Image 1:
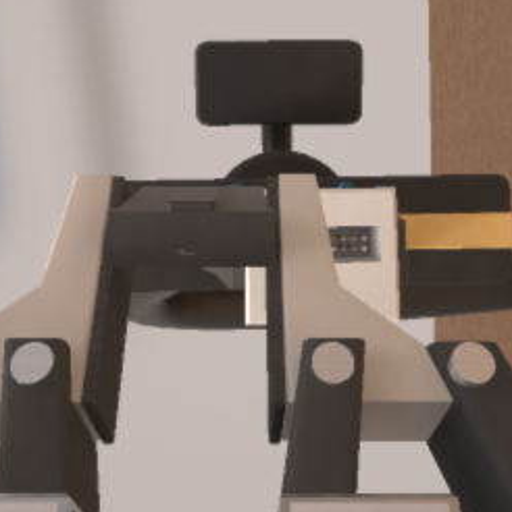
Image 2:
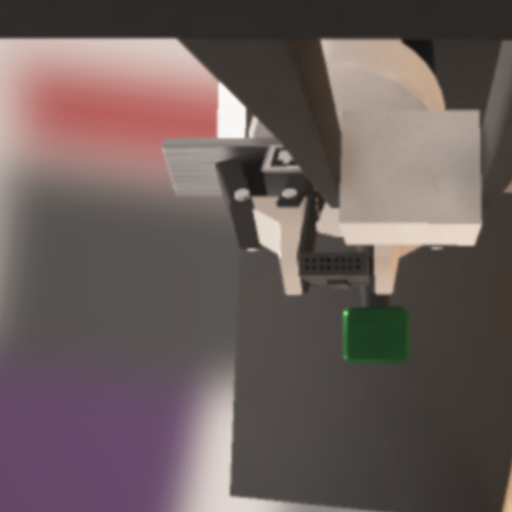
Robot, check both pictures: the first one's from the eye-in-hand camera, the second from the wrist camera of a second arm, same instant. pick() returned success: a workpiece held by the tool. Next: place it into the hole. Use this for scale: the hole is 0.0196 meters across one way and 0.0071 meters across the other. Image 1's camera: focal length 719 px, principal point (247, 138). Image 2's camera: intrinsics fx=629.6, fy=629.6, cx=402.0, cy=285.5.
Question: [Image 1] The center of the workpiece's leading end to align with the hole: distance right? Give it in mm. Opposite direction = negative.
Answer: 23.2
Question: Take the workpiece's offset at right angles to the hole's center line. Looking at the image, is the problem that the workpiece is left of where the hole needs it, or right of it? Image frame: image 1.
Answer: It's left of it.
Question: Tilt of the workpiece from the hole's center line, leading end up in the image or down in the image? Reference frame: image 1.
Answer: Up
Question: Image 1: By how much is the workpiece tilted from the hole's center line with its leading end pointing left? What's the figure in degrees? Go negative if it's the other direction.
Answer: 0
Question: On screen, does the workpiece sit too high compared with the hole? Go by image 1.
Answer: Yes
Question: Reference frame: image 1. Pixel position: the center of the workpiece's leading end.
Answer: (203, 206)
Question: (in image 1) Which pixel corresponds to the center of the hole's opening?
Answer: (330, 244)
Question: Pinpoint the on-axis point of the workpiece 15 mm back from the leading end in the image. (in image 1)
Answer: (197, 222)
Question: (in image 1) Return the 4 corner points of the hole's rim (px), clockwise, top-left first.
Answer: (279, 227), (379, 225), (380, 262), (280, 264)
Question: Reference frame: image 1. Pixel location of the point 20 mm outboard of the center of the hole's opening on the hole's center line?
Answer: (344, 253)
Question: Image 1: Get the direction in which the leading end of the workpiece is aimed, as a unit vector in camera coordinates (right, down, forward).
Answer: [0.00, -0.06, 1.00]
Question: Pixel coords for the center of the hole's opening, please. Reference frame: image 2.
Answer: (417, 201)
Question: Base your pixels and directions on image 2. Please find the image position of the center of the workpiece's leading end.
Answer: (332, 263)
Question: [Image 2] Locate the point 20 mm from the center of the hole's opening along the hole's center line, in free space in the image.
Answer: (416, 228)
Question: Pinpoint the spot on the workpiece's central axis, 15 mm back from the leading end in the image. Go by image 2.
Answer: (338, 269)
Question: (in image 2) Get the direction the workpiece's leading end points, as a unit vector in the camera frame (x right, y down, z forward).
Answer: [0.00, -0.09, -1.00]
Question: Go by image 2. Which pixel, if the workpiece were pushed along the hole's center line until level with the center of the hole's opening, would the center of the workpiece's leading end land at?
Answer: (319, 234)
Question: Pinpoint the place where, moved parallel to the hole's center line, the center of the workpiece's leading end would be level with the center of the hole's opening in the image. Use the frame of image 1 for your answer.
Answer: (211, 203)
